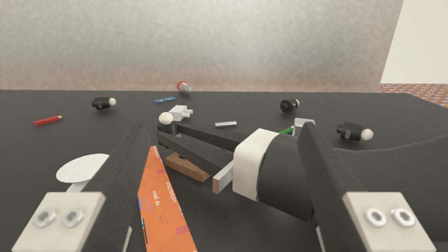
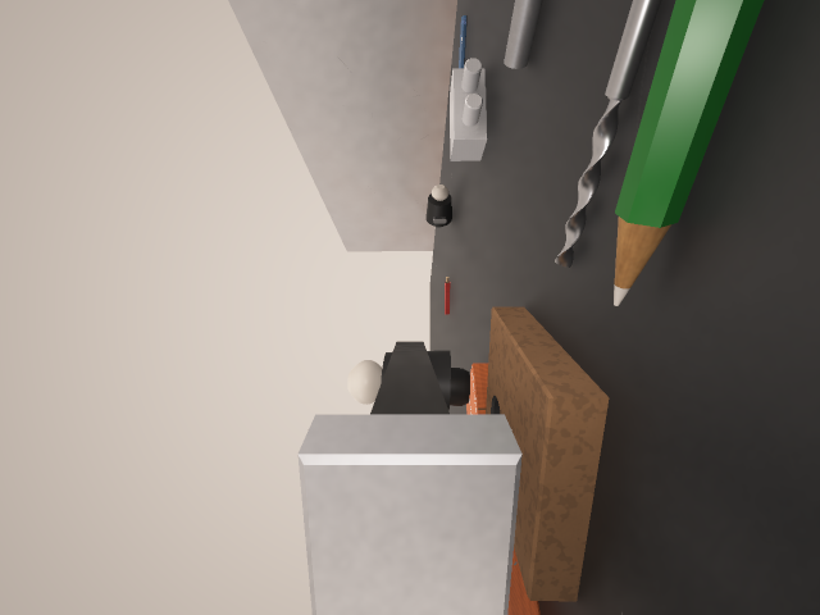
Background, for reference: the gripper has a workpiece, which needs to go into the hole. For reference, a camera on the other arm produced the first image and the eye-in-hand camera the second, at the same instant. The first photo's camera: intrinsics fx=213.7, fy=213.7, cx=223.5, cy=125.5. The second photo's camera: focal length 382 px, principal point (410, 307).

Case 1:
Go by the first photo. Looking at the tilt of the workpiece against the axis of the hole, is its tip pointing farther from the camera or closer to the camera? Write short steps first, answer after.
If it were straight, the workpiece would be seen about 62° from end-on
It's seen about 65° from end-on
Its back end leans 65 - 62 = 3° farther from the camera, so its tip points closer to the camera
Answer: Closer
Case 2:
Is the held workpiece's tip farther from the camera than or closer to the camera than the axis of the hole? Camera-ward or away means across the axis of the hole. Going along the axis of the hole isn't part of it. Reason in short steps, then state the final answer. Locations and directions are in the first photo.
The first photo: tip at (169, 146), hole at (185, 155)
The second photo: tip at (468, 387), hole at (495, 422)
Let g be the gap along the axis, d the offset away from the first photo's camera, and s the offset to the right in the first photo
s ≈ -18.6 mm
In the first photo it looks 14.2 mm out along the axis: 0.86 g + 0.52 d + 0.02 s = 14.2
In the second photo it looks -13.4 mm across the axis (down is positive): -0.96 d - 0.27 s = -13.4
Solving: g = 5.3 mm, d = 19.2 mm
Answer: Farther
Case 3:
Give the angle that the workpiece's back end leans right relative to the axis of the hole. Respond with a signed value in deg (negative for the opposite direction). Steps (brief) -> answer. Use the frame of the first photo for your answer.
Tip at (169, 146)
30 mm back along its center line: (167, 126)
If it were straight, that would be at (167, 126)
The difference has a component of 0.3 px left
At about 0.79 px/mm, that's 0.3 / 0.79 = 0.4 mm
Its back end leans asin(0.4 / 30) = 1° that way, so its tip points right
Answer: -1
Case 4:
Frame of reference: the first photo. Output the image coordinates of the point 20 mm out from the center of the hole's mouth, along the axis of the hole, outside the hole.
(184, 142)
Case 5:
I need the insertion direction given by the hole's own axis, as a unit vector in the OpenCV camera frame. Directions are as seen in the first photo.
[0.01, 0.91, 0.40]
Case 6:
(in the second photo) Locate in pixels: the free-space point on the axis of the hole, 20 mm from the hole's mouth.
(435, 422)
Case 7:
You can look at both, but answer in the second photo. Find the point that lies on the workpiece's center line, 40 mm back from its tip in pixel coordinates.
(369, 381)
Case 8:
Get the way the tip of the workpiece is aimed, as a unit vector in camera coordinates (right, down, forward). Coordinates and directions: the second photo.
[1.00, 0.04, -0.06]
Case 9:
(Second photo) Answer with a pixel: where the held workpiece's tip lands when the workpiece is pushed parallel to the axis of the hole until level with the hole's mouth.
(482, 387)
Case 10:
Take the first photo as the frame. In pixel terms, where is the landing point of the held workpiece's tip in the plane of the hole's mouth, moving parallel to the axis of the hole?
(170, 150)
